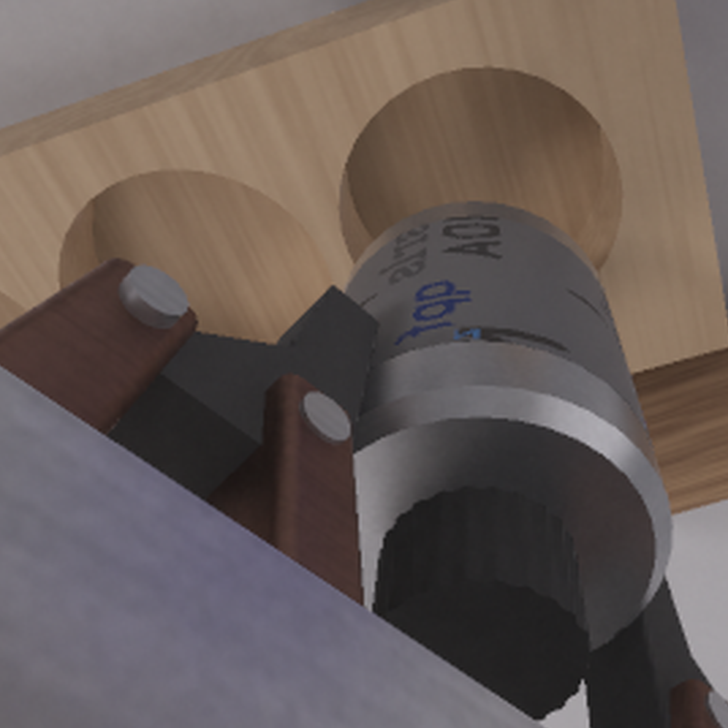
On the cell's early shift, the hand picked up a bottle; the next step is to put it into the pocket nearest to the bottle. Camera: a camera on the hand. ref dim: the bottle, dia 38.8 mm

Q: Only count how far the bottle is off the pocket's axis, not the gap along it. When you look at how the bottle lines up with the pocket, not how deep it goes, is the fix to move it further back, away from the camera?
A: No
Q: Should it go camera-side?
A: Yes.
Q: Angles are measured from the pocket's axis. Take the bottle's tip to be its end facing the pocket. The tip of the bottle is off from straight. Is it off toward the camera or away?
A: away
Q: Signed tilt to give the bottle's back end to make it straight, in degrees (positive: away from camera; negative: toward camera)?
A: +3°
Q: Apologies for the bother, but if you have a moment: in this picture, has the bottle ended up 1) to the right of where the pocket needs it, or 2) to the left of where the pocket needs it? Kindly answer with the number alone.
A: 2
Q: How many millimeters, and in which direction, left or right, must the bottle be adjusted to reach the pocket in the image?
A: 3.1 mm, right
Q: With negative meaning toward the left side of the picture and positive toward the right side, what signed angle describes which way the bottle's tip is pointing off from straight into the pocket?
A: +2°
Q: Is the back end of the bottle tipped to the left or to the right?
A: left
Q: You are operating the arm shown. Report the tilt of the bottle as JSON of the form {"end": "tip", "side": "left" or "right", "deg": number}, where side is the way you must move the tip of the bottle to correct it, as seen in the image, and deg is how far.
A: {"end": "tip", "side": "left", "deg": 2}
